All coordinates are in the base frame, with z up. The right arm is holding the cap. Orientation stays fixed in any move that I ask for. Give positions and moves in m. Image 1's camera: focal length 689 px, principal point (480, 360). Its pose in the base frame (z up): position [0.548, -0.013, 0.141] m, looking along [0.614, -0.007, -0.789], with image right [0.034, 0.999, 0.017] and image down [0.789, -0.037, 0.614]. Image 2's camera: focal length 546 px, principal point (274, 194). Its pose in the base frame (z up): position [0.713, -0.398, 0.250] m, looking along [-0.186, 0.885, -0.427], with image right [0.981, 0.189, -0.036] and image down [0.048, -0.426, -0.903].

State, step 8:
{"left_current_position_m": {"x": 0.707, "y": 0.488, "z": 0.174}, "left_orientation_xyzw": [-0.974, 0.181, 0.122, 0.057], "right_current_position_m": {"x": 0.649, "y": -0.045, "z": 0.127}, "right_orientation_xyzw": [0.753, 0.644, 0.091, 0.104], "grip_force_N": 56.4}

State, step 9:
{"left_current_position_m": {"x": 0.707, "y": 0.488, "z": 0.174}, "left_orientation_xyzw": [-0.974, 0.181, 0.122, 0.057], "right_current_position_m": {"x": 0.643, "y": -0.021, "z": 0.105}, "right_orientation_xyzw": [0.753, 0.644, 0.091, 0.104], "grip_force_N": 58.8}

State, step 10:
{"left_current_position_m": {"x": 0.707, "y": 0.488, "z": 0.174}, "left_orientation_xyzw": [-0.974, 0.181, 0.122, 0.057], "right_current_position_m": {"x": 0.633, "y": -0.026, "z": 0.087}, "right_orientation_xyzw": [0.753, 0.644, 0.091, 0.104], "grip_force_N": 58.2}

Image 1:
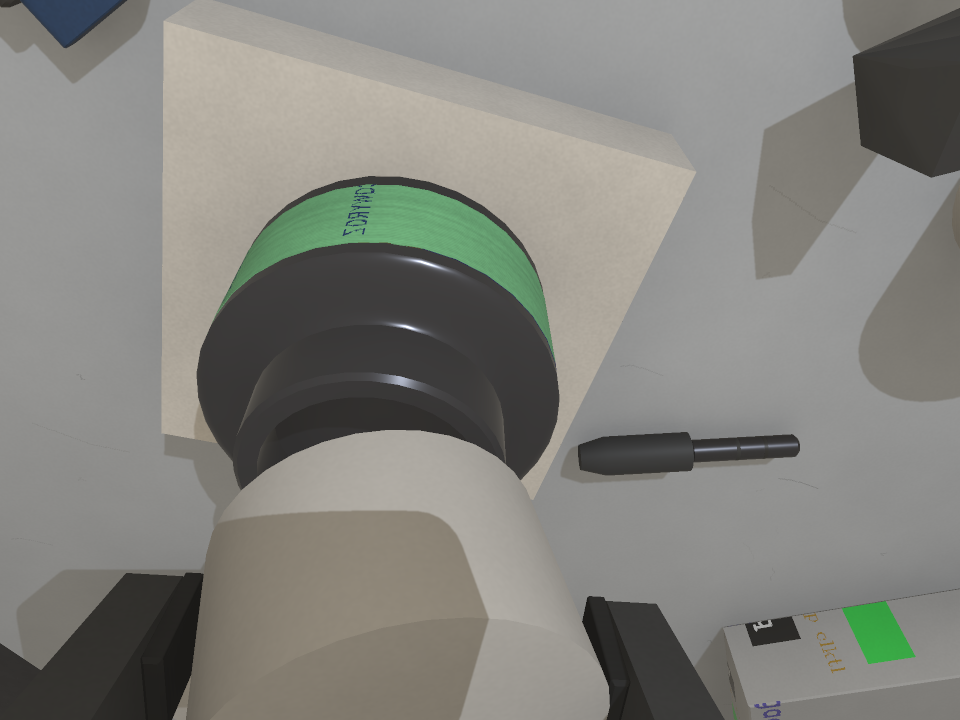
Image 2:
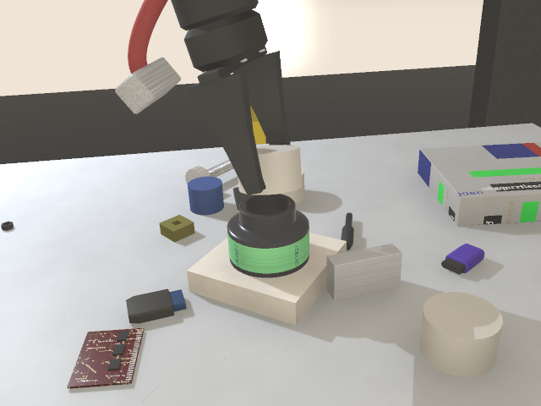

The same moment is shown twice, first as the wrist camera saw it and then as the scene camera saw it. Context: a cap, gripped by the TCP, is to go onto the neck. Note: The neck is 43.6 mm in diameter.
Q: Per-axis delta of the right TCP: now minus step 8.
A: {"x": -0.016, "y": 0.019, "z": -0.040}
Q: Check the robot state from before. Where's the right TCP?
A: {"x": 0.633, "y": -0.026, "z": 0.087}
